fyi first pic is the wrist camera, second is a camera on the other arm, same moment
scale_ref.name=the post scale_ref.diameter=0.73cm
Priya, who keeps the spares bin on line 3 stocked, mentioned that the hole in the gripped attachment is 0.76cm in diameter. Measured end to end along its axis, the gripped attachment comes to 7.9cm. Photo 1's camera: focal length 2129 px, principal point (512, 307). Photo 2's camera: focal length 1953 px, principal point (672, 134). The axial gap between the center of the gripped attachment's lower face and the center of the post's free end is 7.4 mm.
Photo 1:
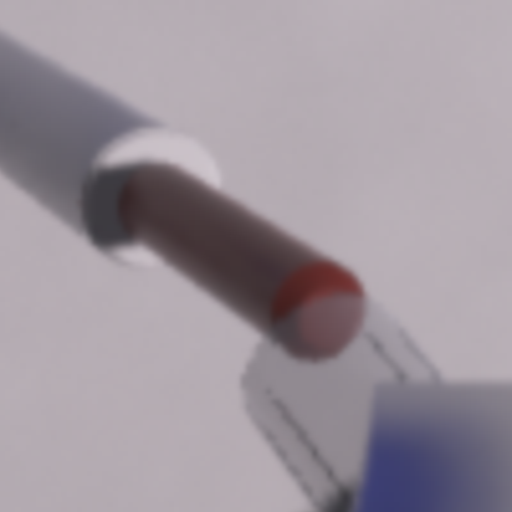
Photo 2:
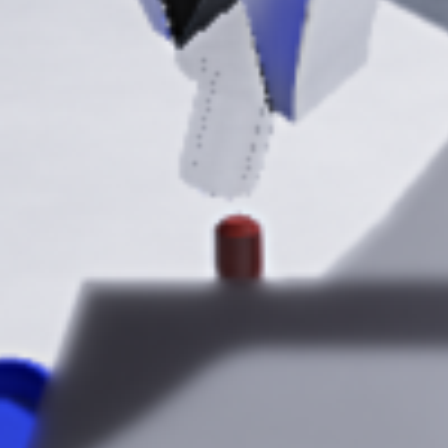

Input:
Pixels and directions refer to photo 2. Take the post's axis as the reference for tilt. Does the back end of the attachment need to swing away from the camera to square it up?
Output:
Yes
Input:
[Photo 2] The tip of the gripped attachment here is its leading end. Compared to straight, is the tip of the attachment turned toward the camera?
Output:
No
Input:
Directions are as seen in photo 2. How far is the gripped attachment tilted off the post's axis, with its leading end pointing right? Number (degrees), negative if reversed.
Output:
-13.7
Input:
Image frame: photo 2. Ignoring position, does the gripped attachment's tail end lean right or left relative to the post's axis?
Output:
Right
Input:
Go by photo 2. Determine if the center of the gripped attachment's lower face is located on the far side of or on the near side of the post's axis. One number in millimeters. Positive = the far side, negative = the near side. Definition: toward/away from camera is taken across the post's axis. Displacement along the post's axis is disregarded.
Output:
-3
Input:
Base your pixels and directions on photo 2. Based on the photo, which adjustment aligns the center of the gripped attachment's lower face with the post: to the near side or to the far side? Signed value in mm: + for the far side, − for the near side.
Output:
3
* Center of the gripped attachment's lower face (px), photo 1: (320, 365)
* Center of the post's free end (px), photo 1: (327, 317)
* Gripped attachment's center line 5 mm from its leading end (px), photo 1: (354, 409)
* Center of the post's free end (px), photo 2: (237, 218)
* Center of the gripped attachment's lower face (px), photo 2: (218, 177)
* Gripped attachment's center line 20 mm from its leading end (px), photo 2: (248, 58)
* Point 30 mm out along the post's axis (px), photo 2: (230, 20)
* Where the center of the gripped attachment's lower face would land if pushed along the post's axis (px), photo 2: (219, 225)
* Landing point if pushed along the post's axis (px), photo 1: (279, 335)
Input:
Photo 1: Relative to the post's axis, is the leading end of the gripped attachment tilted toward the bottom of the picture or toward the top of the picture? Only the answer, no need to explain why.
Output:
Up
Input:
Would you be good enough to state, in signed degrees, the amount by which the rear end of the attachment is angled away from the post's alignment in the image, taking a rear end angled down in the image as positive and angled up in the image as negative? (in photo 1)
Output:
+18.8°
